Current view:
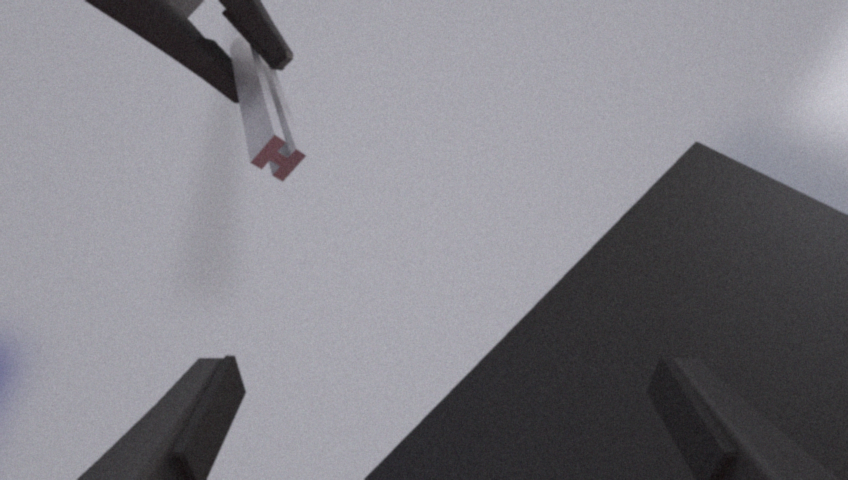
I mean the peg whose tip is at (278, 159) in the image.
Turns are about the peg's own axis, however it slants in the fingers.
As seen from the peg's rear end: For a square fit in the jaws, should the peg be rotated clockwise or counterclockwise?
Counterclockwise
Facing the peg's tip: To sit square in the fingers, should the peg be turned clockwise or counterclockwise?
Clockwise
